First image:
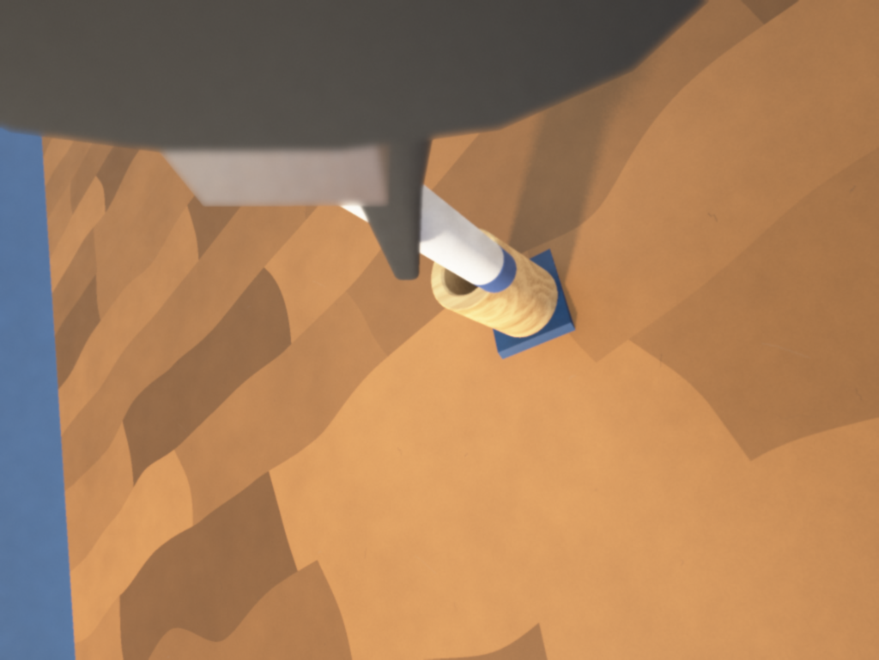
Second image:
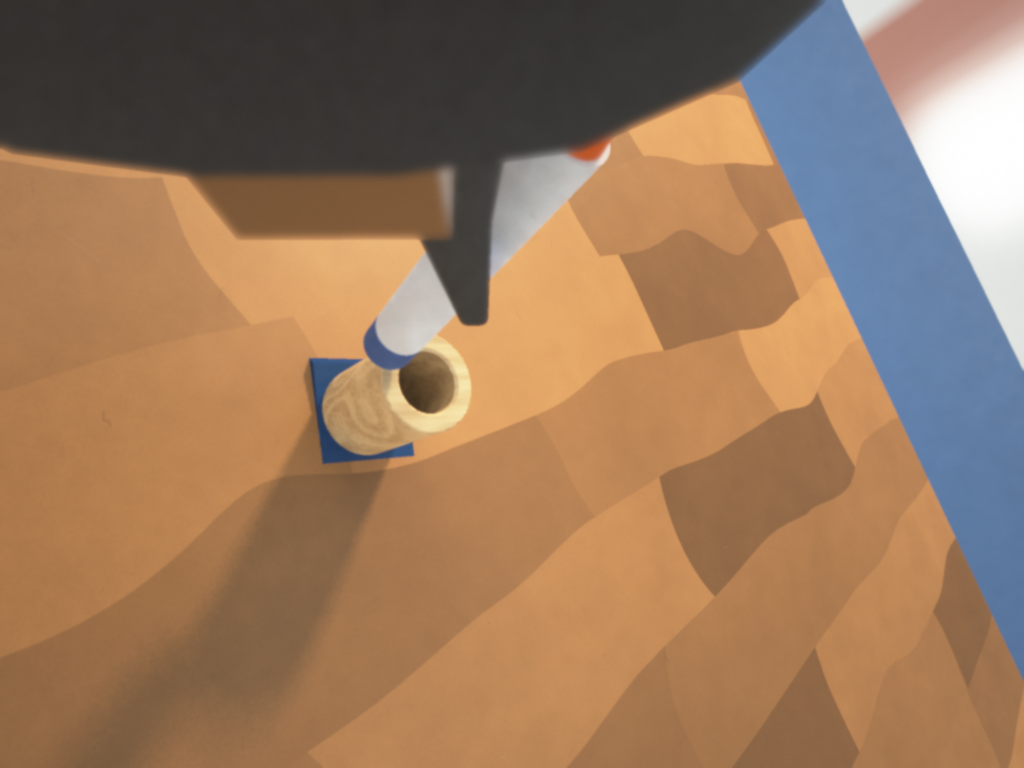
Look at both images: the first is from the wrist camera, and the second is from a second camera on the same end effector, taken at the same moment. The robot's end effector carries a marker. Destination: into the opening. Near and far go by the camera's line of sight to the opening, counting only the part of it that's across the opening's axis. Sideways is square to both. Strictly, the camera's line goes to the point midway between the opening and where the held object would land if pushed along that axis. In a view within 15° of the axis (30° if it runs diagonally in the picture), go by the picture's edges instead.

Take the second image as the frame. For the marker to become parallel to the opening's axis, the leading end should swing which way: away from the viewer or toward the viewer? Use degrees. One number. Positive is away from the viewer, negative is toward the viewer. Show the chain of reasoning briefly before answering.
Leading end at [387, 347]
50 mm back along its center line: [469, 250]
If it were straight, that would be at [502, 278]
The difference has a component of 13.8 px toward the viewer
At about 3.57 px/mm, that's 13.8 / 3.57 = 3.9 mm
Its rear end leans asin(3.9 / 50) = 4° that way, so its leading end points away from the viewer
Answer: -4
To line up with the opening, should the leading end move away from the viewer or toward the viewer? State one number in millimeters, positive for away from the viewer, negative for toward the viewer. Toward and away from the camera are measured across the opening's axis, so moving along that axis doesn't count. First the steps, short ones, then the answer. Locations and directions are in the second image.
The second image: leading end at [387, 347], opening at [429, 381]
The first image: leading end at [497, 272], opening at [464, 268]
Let g be the gap along the axis, d the offset away from the second image's camera, and s the offset downward in the second image
s ≈ -13.4 mm
In the second image it looks -6.1 mm out along the axis: 0.57 g + 0.82 d + 0.06 s = -6.1
In the first image it looks -3.9 mm across the axis (down is positive): 0.96 d - 0.29 s = -3.9
Solving: g = 2.4 mm, d = -8.1 mm
Answer: +8.1
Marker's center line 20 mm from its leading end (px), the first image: [469, 252]
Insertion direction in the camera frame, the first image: [0.62, 0.23, 0.75]
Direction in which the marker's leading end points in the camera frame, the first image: [0.49, 0.18, 0.85]
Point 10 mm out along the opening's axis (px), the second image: [448, 372]
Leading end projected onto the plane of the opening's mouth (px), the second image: [383, 349]
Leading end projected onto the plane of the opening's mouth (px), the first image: [501, 274]
